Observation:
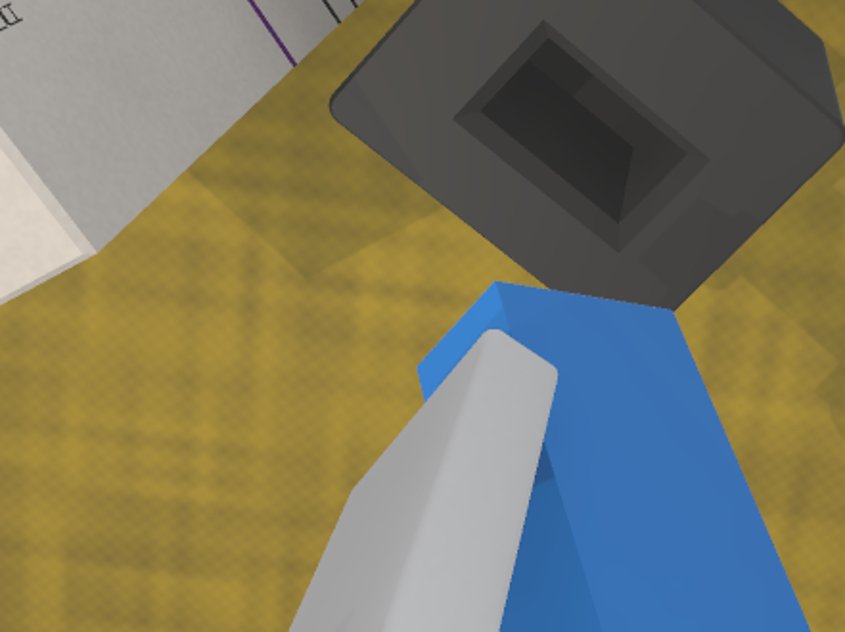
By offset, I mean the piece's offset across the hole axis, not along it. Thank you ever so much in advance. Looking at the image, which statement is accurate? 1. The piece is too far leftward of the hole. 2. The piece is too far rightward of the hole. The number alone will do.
2
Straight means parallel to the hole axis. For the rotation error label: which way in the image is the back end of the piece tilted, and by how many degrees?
Right, 29.7°
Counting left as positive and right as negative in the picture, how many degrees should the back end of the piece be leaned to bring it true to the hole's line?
29.7°
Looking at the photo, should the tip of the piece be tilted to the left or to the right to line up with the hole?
To the right.
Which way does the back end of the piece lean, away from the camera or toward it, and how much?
Away from the camera, 19.3 degrees.
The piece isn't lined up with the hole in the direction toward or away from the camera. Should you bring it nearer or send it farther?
Nearer
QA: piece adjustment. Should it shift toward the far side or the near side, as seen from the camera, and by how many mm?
Near side, 1.6 mm
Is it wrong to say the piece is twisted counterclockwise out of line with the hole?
No
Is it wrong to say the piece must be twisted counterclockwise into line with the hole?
Yes
